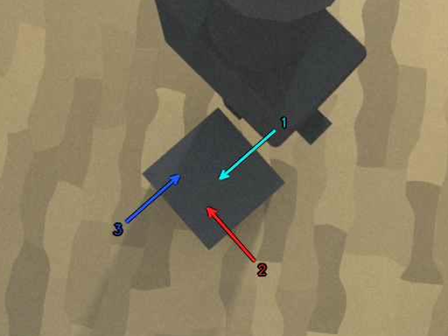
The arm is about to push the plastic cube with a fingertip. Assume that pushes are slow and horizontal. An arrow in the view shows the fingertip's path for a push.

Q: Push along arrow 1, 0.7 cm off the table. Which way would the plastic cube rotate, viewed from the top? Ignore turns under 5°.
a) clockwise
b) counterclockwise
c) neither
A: c
